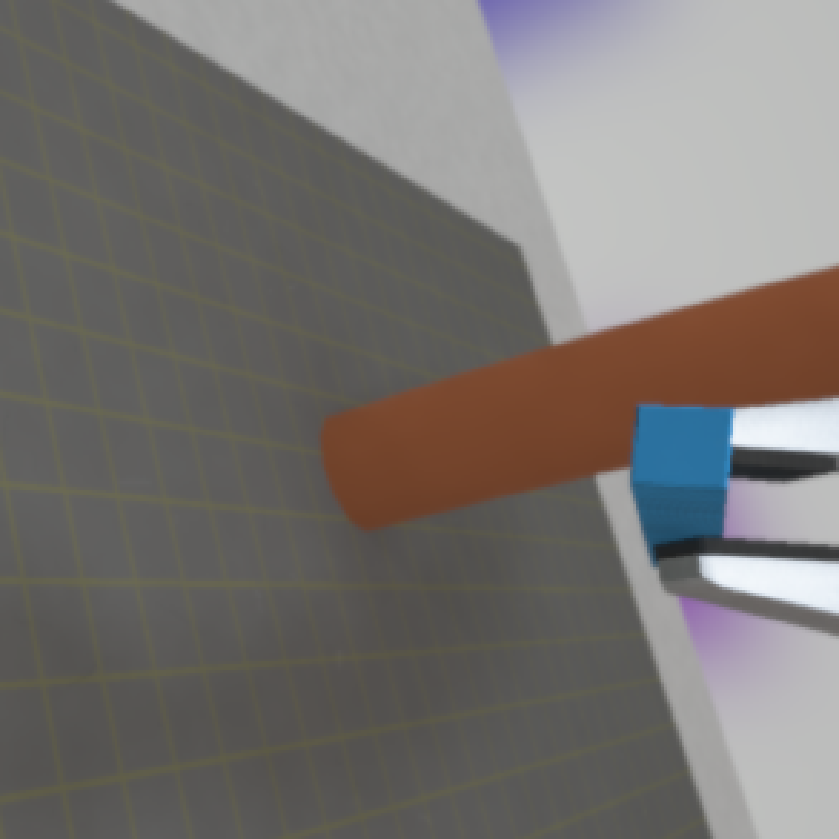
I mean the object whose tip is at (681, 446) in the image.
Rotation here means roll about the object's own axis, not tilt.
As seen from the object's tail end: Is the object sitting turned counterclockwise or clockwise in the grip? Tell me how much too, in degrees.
Counterclockwise, 10°

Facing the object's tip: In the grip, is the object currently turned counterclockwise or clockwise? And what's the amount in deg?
Clockwise, 10°

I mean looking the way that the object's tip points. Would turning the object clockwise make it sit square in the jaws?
Yes

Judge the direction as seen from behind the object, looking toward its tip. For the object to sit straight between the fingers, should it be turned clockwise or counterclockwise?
Clockwise
